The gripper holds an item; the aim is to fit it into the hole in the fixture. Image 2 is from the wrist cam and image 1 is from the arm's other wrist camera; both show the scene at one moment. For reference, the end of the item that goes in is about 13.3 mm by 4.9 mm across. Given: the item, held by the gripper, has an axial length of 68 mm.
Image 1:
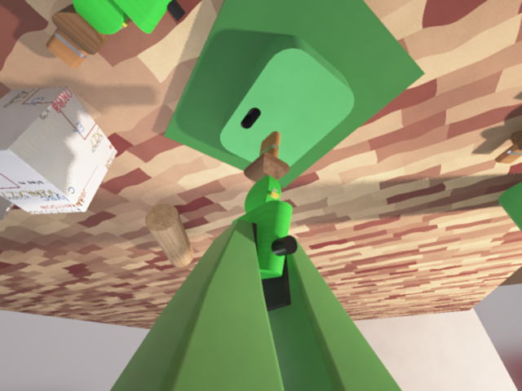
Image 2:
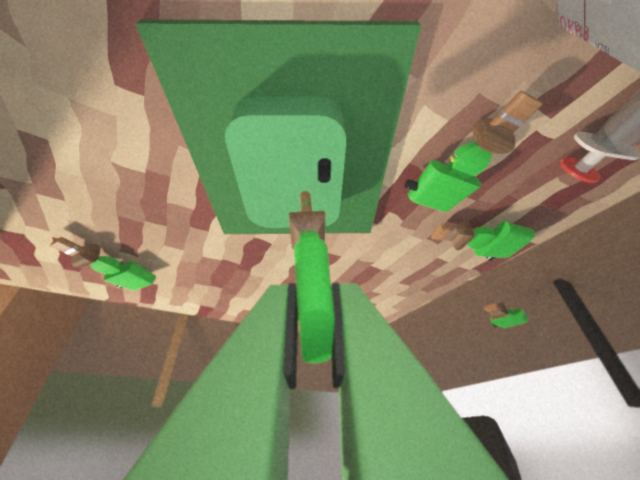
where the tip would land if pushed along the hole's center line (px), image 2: (305, 179)
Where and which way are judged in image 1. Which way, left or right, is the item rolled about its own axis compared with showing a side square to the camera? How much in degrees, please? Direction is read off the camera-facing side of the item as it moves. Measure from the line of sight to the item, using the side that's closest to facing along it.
31° right
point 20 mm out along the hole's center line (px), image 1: (250, 142)
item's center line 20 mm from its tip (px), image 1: (266, 169)
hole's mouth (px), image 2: (324, 171)
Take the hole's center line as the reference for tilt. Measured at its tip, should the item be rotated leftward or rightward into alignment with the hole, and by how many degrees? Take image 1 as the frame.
Leftward, 9°
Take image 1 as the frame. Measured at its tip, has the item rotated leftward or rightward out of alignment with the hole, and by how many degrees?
Rightward, 9°
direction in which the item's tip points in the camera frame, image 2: [-0.09, -0.67, 0.74]
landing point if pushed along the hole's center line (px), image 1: (269, 120)
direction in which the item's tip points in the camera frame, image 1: [0.13, -0.84, 0.52]
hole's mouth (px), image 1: (250, 118)
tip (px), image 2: (305, 202)
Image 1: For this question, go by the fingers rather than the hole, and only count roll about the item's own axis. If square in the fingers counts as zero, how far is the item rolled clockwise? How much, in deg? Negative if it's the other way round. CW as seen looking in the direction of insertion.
0
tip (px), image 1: (270, 138)
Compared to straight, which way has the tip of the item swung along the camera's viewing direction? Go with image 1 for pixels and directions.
Toward the camera
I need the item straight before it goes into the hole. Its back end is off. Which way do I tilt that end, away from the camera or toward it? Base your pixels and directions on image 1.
Toward the camera.
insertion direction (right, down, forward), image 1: [-0.02, -0.79, 0.61]
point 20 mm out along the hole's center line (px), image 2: (325, 199)
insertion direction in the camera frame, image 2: [-0.02, -0.79, 0.61]
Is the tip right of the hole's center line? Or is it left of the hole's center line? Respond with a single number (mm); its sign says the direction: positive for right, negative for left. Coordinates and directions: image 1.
10.4
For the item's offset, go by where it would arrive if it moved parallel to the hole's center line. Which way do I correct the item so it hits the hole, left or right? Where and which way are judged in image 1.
left
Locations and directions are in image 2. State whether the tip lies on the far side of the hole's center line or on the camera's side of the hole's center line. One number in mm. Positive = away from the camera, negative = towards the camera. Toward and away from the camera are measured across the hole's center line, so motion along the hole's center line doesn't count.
5.1
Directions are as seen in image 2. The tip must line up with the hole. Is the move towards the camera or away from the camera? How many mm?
5.1 mm towards
